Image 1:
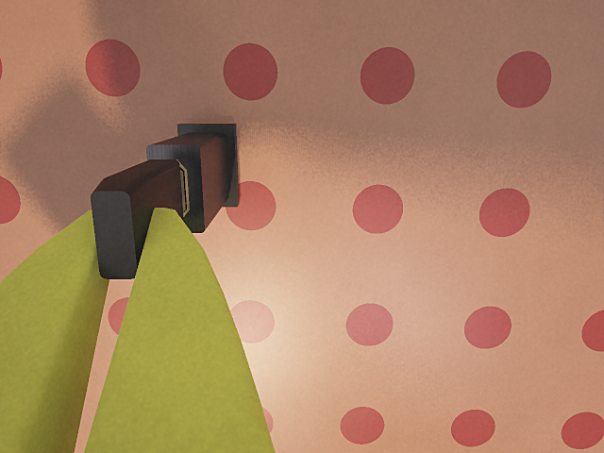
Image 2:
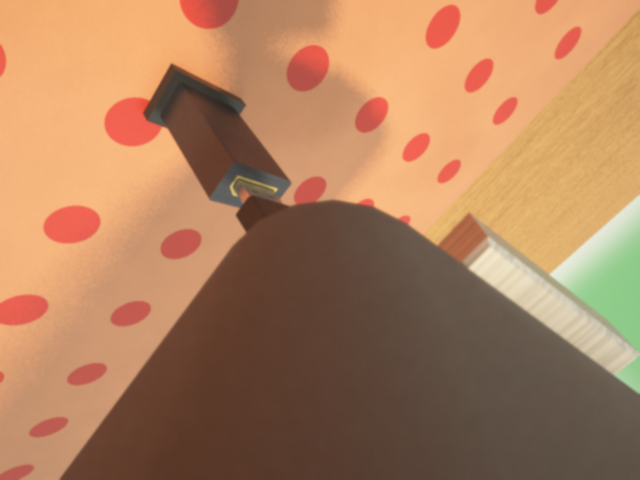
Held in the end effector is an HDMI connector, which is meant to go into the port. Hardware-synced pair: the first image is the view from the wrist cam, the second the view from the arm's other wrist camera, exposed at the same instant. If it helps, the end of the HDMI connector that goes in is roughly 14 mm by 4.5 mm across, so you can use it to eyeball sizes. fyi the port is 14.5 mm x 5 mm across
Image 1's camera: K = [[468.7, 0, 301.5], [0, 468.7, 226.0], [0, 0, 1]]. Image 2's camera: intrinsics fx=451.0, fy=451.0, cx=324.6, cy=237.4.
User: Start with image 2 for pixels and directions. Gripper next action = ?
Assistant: It's lined up and straight, so push it straight in.
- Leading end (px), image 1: (176, 190)
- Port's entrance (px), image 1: (176, 190)
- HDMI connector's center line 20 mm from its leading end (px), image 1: (152, 208)
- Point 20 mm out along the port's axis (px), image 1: (152, 207)
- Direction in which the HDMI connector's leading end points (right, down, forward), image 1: [0.00, -0.27, 0.96]
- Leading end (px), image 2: (252, 190)
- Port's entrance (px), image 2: (252, 190)
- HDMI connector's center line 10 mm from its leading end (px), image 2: (267, 213)
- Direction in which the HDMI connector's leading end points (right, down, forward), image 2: [-0.51, -0.68, 0.53]
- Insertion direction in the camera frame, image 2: [-0.51, -0.68, 0.53]
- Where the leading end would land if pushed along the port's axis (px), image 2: (252, 190)
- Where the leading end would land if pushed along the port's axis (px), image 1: (176, 190)
